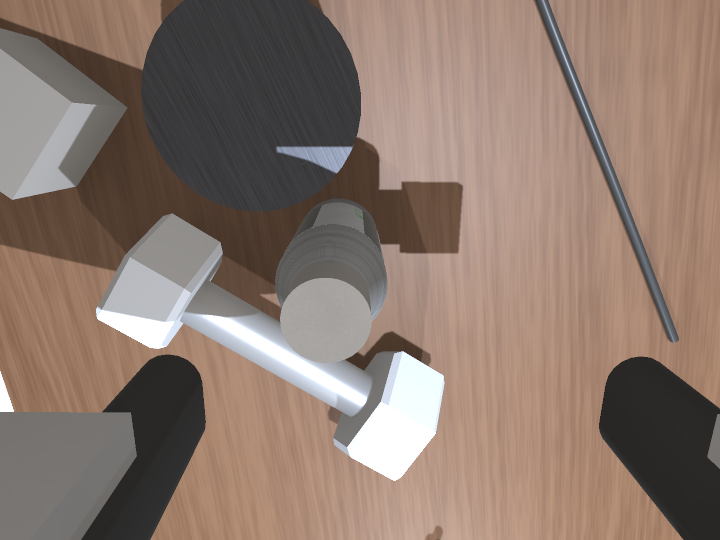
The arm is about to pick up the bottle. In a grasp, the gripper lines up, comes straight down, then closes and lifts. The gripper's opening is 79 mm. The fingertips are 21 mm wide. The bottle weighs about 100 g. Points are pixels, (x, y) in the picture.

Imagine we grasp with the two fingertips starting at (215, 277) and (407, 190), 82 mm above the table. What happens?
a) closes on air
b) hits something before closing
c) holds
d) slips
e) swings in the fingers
d
